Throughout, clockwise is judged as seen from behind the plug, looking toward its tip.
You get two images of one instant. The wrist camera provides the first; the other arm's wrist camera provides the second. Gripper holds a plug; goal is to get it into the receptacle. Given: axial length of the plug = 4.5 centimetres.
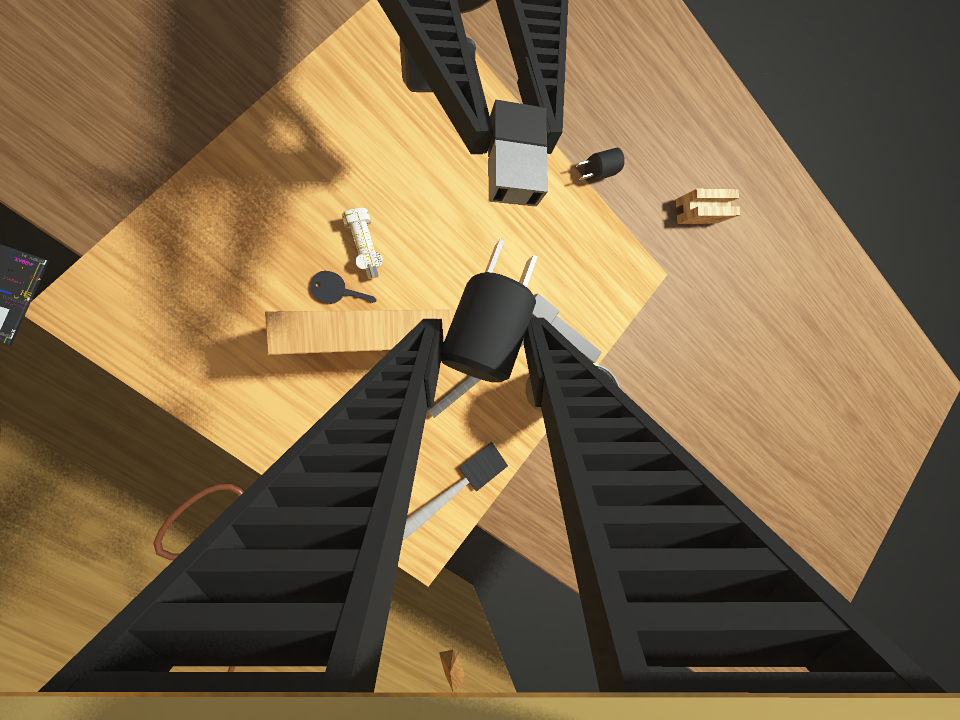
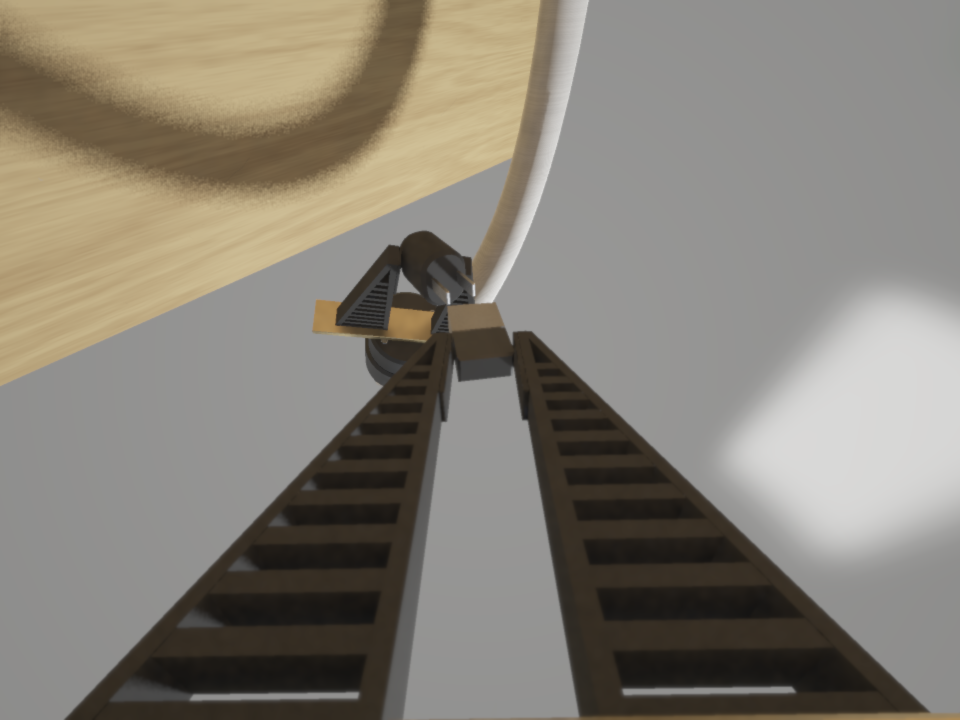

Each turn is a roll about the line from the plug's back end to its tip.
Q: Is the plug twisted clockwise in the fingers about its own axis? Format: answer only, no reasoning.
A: Yes
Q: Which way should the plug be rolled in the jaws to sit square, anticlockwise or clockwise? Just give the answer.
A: Anticlockwise
